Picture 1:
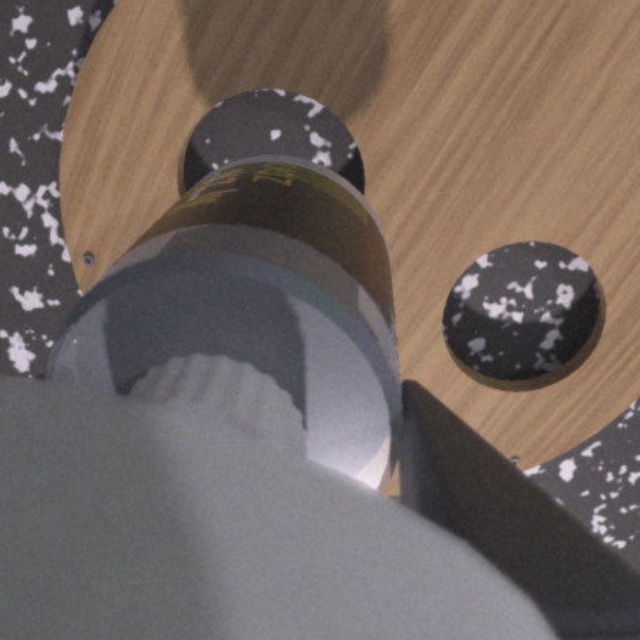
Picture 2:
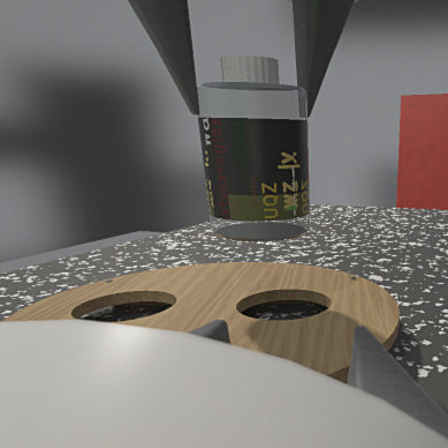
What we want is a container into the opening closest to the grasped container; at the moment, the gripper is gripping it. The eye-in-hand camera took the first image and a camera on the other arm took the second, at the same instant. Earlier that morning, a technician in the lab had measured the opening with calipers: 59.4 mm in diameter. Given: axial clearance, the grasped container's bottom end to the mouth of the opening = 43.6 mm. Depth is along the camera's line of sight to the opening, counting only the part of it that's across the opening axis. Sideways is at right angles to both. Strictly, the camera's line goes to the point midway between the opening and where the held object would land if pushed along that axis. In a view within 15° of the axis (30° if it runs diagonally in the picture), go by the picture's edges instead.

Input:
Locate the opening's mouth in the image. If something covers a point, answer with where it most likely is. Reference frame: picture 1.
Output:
[269, 182]
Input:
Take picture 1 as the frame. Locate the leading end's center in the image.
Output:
[275, 264]
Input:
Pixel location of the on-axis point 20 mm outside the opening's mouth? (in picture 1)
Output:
[259, 200]
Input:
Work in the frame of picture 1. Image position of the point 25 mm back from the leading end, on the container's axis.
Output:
[260, 303]
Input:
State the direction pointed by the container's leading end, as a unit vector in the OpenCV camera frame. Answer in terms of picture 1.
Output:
[0.08, -0.55, 0.83]
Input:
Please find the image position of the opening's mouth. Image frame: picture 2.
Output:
[284, 303]
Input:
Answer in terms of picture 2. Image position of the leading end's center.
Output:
[262, 231]
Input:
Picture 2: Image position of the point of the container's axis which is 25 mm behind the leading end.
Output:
[258, 186]
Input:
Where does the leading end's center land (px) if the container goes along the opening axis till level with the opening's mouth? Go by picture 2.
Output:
[267, 300]
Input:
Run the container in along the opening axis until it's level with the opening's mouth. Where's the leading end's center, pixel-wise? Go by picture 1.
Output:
[293, 211]
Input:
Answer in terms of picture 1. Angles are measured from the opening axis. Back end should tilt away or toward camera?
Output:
away
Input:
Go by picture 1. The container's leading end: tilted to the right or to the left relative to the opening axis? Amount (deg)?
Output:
1° right
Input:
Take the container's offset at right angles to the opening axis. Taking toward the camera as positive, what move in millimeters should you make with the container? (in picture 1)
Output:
5.9 mm
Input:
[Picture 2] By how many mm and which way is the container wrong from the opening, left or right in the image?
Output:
10.2 mm left
